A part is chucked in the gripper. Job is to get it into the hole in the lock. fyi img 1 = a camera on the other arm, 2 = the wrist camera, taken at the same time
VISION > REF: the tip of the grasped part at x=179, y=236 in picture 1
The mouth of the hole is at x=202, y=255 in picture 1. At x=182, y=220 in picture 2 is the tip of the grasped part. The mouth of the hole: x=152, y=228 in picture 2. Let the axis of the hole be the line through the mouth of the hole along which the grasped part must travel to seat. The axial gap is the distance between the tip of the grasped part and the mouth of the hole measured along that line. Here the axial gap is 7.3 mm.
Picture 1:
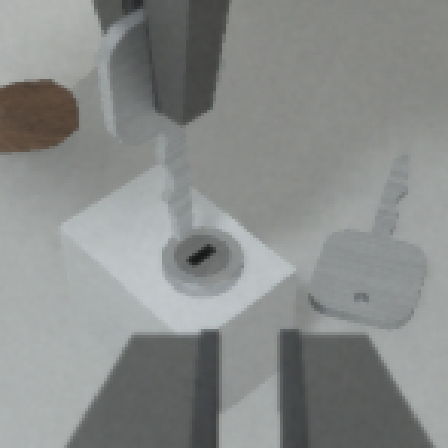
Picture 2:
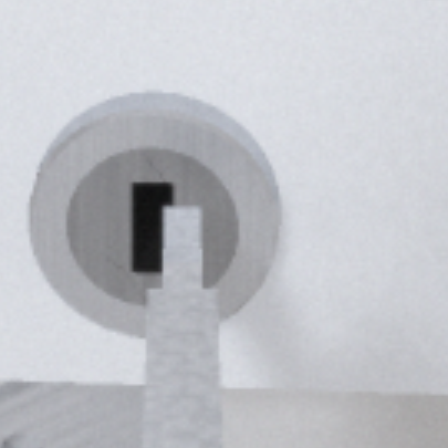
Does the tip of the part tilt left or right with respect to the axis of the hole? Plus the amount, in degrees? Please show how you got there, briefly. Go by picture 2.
Tip at x=182, y=220
20 mm back along its center line: x=182, y=363
If it were straight, that would be at x=159, y=362
The difference has a component of 22.7 px right
At about 17.03 px/mm, that's 22.7 / 17.03 = 1.3 mm
Its back end leans asin(1.3 / 20) = 4° that way, so its tip points left
Answer: Left, 4 deg
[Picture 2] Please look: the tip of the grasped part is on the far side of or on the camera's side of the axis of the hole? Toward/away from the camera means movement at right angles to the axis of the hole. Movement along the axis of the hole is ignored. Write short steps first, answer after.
Picture 2: tip at x=182, y=220, hole at x=152, y=228
Picture 1: tip at x=179, y=236, hole at x=202, y=255
Let g be the gap along the axis, d the offset away from picture 2's camera, and s the offset to the right in picture 2
s ≈ 2.0 mm
In picture 2 it looks -0.9 mm out along the axis: 0.42 g + 0.91 d - 0.01 s = -0.9
In picture 1 it looks 4.2 mm out along the axis: 0.65 g + 0.4 d + 0.65 s = 4.2
Solving: g = 7.1 mm, d = -4.2 mm
Answer: Camera's side
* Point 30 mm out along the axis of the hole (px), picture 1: x=199, y=158
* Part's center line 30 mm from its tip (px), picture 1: x=168, y=130
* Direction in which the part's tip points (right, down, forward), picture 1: [0.03, 0.79, 0.61]
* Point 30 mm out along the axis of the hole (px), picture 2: x=111, y=443
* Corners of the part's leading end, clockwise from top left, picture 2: x=164, y=207, x=200, y=207, x=200, y=233, x=164, y=233
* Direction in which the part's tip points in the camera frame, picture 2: [0.00, -0.31, 0.95]
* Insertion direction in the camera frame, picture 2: [0.07, -0.30, 0.95]
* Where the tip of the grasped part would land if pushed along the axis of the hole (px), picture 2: x=189, y=177
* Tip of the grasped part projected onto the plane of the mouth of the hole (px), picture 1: x=180, y=257
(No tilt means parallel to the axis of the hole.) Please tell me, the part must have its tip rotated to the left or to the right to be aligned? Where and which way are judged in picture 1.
To the left.
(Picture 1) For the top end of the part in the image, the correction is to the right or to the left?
right
